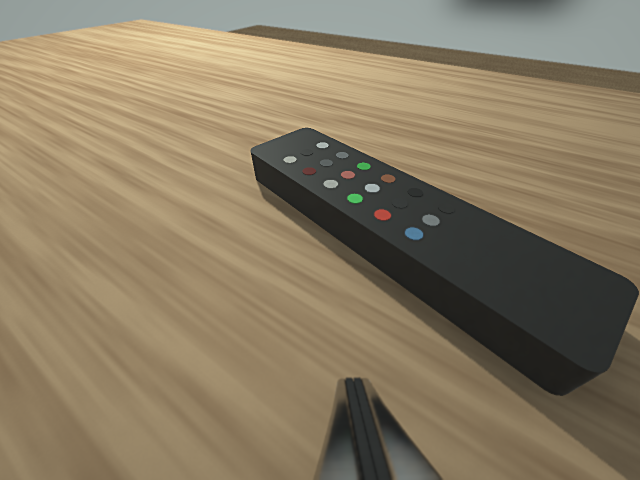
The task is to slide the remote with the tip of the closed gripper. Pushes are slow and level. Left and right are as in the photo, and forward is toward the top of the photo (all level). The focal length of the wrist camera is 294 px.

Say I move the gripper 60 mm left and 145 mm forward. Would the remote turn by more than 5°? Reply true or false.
false

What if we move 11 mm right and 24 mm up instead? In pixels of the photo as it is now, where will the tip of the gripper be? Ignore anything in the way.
(405, 348)
